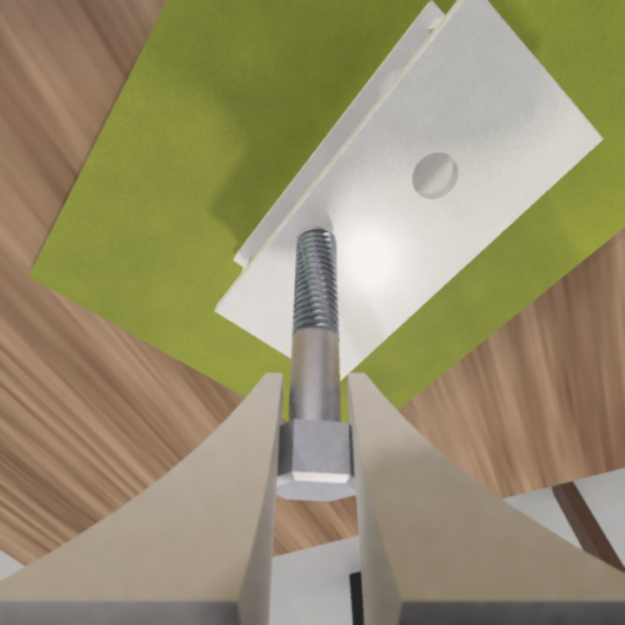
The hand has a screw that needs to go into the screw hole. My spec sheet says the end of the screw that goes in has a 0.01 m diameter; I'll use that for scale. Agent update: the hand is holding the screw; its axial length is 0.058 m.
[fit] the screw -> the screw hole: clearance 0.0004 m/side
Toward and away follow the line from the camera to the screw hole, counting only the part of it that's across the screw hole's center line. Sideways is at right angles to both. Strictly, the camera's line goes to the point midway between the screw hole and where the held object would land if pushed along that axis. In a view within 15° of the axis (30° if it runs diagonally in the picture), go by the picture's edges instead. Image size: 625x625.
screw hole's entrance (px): (435, 176)
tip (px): (316, 240)
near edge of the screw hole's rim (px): (428, 154)
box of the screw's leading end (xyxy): [296, 225, 336, 253]
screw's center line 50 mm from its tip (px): (314, 444)
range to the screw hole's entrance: 10.9 cm
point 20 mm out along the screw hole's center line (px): (460, 203)
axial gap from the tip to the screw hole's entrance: 3.8 mm
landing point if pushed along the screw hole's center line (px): (316, 234)
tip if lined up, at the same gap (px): (439, 180)
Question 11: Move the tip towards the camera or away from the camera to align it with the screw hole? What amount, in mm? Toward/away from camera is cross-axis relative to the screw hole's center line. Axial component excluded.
towards, 1.7 mm
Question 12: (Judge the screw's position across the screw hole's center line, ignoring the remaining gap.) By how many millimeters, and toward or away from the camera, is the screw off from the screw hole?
1.7 mm away from the camera.
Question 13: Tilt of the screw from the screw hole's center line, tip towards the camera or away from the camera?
towards
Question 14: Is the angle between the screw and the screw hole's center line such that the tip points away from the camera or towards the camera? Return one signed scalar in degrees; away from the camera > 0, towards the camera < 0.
-21
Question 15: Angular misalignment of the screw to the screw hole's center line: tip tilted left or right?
right
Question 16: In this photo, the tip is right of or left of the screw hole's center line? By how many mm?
left, 31.0 mm
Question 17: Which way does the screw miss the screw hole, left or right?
left
